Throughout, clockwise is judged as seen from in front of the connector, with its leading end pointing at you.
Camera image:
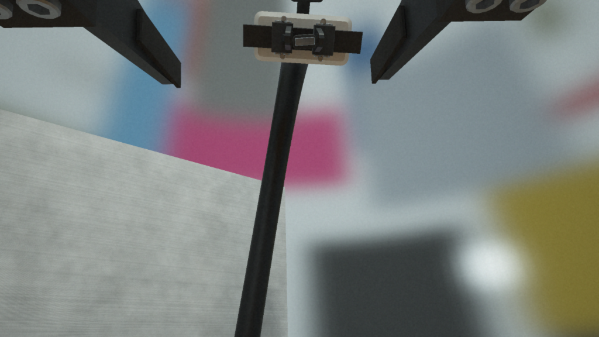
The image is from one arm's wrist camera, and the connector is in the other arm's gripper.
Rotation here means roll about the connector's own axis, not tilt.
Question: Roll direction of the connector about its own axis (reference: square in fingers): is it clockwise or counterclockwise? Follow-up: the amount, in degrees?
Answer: 6° counterclockwise
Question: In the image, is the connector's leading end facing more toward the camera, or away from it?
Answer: toward
